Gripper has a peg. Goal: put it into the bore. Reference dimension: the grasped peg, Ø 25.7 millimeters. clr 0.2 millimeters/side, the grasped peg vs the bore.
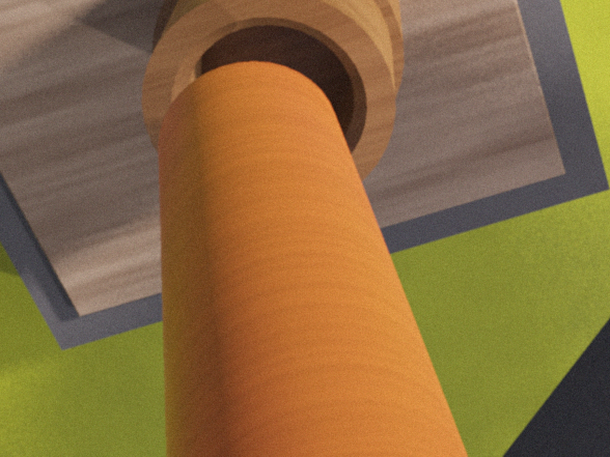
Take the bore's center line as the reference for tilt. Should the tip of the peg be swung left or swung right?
It should be swung right.
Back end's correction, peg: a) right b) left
b
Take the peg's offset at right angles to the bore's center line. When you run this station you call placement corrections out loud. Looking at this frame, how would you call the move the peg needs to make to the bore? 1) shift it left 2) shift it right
2
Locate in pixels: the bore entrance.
x=270, y=107
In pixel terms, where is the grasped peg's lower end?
x=250, y=143
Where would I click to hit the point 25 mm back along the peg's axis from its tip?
x=268, y=233
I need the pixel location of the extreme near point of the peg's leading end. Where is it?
x=266, y=62
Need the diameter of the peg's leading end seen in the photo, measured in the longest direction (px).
181
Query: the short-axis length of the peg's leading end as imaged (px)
157
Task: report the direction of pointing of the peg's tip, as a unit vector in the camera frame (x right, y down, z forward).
[-0.27, -0.38, 0.88]
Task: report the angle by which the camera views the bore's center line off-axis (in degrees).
26
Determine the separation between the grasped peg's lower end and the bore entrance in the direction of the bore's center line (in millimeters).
12.3
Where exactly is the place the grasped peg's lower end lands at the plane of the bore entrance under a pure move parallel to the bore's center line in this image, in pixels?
x=258, y=107
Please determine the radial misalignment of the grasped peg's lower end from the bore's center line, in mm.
1.8
